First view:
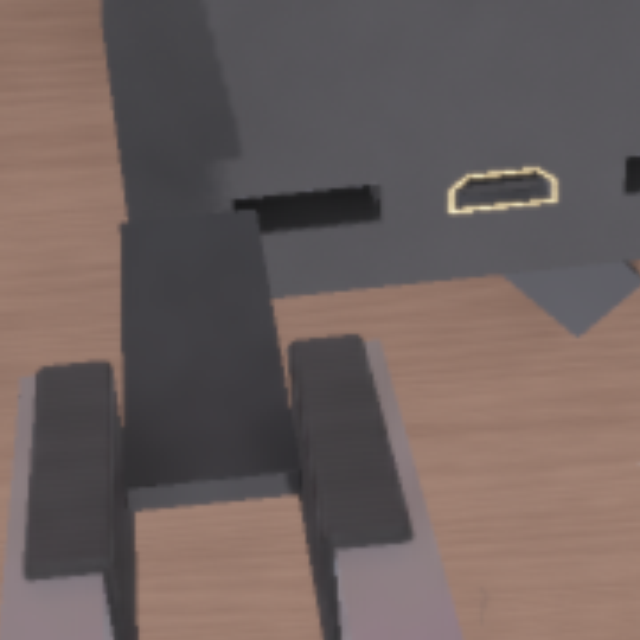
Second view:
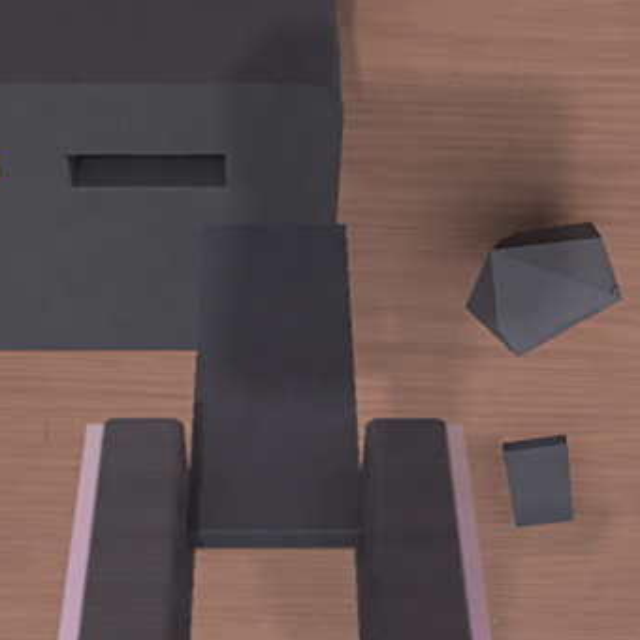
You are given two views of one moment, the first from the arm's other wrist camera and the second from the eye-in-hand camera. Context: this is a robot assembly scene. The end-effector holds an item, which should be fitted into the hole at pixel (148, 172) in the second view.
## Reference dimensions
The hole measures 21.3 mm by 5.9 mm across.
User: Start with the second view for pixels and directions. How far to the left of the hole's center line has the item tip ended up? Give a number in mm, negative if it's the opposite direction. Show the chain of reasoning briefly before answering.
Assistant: Leading end at (274, 233), hole at (148, 172)
Gap along the axis ≈ 7.4 mm
Pushed straight in, it lands at (275, 195)
Its miss has a component of 128.0 px to the right
Scale that way ≈ 7.25 px/mm
Offset = 128.0 / 7.25 = 17.7 mm
Answer: -17.7
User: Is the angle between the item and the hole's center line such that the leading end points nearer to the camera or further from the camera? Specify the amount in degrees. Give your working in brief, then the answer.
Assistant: If it were straight, the item would be seen about 45° from end-on
It's seen about 43° from end-on
Its back end leans 45 - 43 = 2° nearer to the camera, so its leading end points further from the camera
Answer: further, 2°
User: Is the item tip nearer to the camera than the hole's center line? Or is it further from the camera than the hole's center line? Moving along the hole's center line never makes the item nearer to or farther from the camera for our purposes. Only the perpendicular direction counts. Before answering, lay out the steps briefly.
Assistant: The second view: leading end at (274, 233), hole at (148, 172)
The first view: leading end at (189, 226), hole at (307, 210)
Let g be the gap along the axis, d the offset away from the second view's camera, and s the offset to the right in the second view
s ≈ 17.7 mm
In the second view it looks 5.9 mm out along the axis: 0.68 g + 0.73 d - 0.06 s = 5.9
In the first view it looks -1.6 mm out along the axis: 0.54 g - 0.82 d - 0.19 s = -1.6
Solving: g = 7.4 mm, d = 2.7 mm
Answer: further
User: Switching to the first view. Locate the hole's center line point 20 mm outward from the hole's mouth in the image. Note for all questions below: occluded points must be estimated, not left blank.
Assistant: (327, 292)
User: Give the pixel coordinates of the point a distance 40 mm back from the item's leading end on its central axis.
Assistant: (208, 434)
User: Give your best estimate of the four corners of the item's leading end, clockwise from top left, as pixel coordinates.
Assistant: (119, 222), (255, 208), (257, 230), (122, 244)
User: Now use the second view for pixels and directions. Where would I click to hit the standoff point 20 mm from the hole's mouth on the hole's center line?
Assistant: (136, 281)
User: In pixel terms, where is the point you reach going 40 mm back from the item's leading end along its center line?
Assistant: (274, 476)
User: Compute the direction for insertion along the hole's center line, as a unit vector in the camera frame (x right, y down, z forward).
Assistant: [0.00, -0.82, 0.58]
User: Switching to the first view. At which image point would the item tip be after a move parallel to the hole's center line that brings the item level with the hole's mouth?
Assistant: (186, 198)
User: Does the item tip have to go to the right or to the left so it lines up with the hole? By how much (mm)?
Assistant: right, 17.0 mm
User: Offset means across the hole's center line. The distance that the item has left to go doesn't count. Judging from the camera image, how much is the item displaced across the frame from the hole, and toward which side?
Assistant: 17.0 mm toward the left
